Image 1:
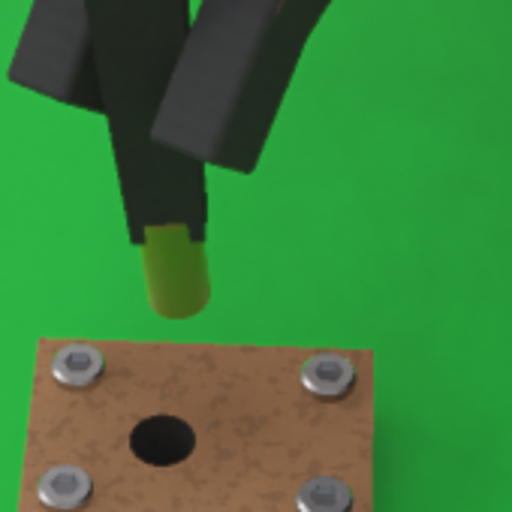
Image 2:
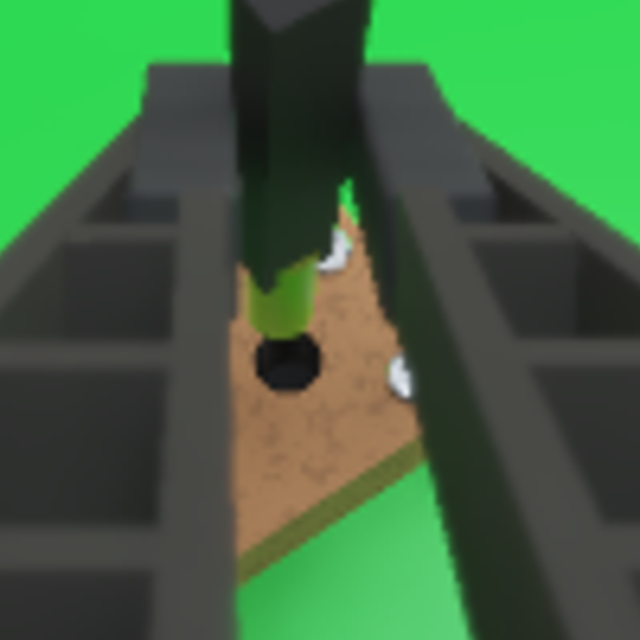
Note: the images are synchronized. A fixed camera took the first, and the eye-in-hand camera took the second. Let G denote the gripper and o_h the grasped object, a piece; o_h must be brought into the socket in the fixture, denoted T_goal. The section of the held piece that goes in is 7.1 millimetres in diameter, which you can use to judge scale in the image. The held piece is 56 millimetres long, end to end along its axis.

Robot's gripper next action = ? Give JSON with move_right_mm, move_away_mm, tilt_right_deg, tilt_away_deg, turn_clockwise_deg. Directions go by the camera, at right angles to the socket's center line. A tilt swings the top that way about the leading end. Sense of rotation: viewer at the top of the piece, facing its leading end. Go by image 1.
{"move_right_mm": -1.8, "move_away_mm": -2.3, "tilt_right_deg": 6, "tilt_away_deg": 1, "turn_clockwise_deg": 0}
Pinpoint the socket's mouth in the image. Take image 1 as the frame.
(162, 440)
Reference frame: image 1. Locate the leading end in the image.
(179, 296)
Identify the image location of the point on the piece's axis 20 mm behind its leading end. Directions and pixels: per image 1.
(162, 171)
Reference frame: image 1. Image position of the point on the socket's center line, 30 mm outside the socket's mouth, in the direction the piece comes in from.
(163, 269)
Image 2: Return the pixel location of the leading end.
(279, 309)
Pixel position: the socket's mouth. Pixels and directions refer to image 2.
(287, 360)
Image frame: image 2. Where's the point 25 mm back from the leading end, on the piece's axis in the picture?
(287, 186)
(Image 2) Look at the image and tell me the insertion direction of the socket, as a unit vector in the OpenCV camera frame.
[0.07, 0.55, 0.83]
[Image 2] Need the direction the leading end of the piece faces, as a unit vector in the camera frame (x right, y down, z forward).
[-0.01, 0.62, 0.79]
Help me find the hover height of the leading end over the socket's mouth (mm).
23.0
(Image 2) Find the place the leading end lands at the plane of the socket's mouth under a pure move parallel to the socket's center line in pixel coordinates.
(287, 384)
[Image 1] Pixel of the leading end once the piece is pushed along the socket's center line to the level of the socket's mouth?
(177, 425)
